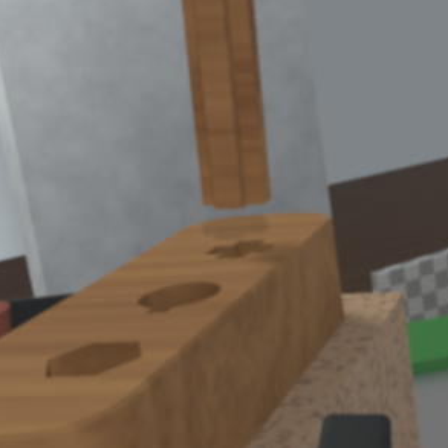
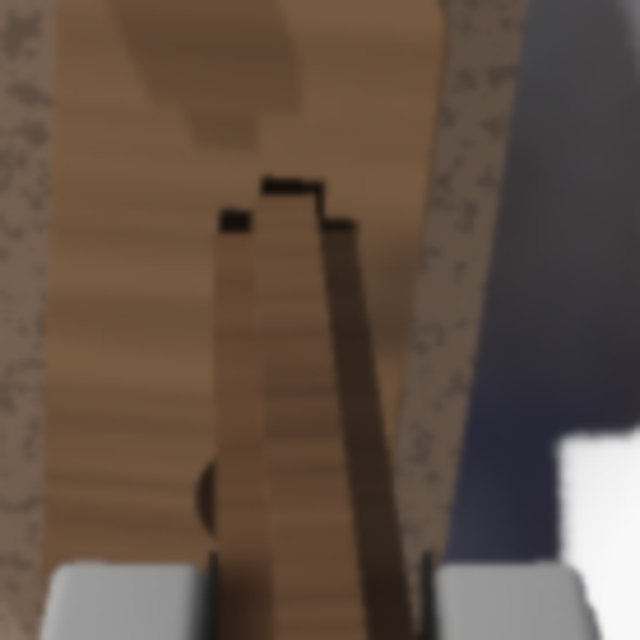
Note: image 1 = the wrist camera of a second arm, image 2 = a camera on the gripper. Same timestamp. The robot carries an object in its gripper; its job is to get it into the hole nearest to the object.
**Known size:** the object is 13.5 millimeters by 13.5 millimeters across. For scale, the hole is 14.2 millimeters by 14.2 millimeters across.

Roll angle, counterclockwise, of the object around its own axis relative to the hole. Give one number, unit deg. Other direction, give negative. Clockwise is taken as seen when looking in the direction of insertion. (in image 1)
5
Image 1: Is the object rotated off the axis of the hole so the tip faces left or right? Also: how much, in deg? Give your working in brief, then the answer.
Tip at [237, 201]
30 mm back along its center line: [224, 62]
If it were straight, that would be at [216, 63]
The difference has a component of 7.9 px right
At about 4.89 px/mm, that's 7.9 / 4.89 = 1.6 mm
Its rear end leans asin(1.6 / 30) = 3° that way, so its tip points left
So: 3° left
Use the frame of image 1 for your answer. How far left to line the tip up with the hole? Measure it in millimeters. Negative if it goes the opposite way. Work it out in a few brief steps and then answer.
Tip at [237, 201], hole at [241, 249]
Gap along the axis ≈ 9.8 mm
Pushed straight in, it lands at [244, 245]
Its miss has a component of 3.6 px right
Scale that way ≈ 4.69 px/mm
Offset = 3.6 / 4.69 = 0.8 mm
So: 0.8
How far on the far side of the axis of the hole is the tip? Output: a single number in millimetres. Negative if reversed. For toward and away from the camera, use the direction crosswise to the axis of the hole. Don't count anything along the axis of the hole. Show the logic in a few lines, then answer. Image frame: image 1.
Image 1: tip at [237, 201], hole at [241, 249]
Image 2: tip at [283, 259], hole at [288, 242]
Let g be the gap along the axis, d the offset away from image 1's camera, and s the offset to the right in image 1
s ≈ 0.8 mm
In image 1 it looks 10.3 mm out along the axis: 0.97 g + 0.23 d = 10.3
In image 2 it looks 1.6 mm out along the axis: 0.45 g - 0.84 d - 0.31 s = 1.6
Solving: g = 9.9 mm, d = 3.1 mm
So: 3.1
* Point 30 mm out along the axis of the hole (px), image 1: [219, 111]
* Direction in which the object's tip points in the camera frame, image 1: [0.04, 0.97, 0.26]
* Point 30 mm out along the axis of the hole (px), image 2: [281, 399]
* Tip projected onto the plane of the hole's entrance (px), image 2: [285, 214]
